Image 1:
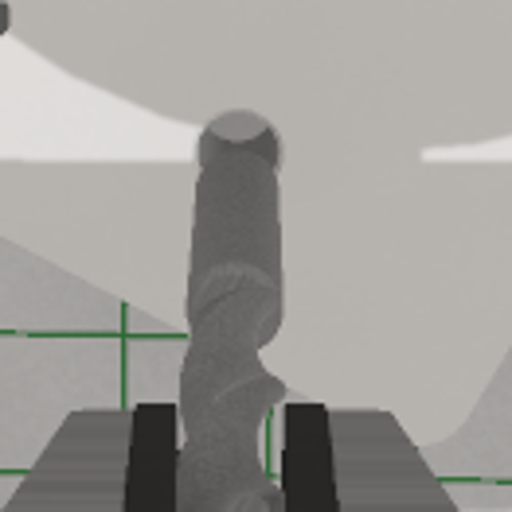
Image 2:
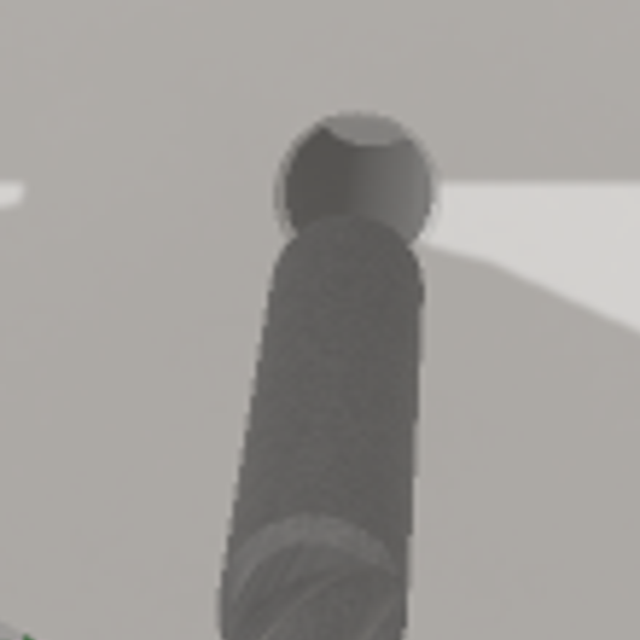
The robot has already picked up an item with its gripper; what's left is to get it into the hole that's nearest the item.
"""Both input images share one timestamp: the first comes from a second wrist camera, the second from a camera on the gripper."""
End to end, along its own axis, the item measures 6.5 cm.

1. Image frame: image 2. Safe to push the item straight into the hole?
Yes. It's lined up and straight, so guide it straight in.
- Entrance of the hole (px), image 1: (237, 153)
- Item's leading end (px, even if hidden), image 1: (237, 187)
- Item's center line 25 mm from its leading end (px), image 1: (235, 290)
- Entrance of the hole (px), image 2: (358, 196)
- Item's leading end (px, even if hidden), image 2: (347, 284)
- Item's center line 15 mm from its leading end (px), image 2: (331, 436)
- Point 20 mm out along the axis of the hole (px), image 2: (334, 377)
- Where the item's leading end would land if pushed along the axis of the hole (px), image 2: (358, 197)
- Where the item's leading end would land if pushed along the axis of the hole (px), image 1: (237, 152)
